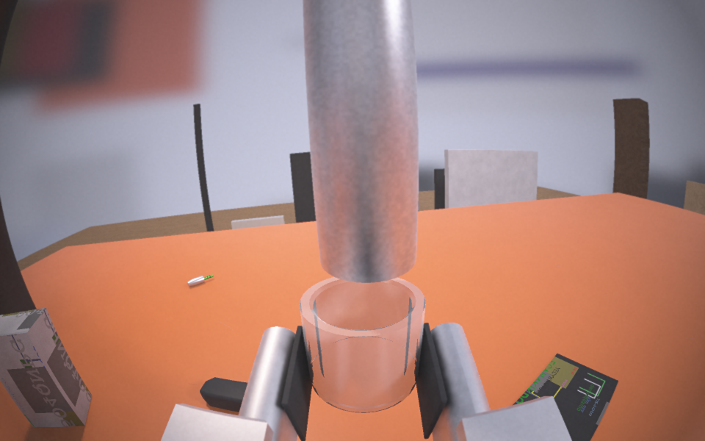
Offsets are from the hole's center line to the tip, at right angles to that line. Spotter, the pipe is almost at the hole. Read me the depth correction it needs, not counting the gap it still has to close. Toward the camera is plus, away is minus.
+3 mm

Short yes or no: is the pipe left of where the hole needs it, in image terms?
No

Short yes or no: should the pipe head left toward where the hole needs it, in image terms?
Yes

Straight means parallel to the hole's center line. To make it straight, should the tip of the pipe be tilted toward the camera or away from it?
The tip should be tilted 6° toward the camera.

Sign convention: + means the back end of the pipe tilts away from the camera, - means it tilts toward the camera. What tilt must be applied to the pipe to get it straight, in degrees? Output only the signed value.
+6
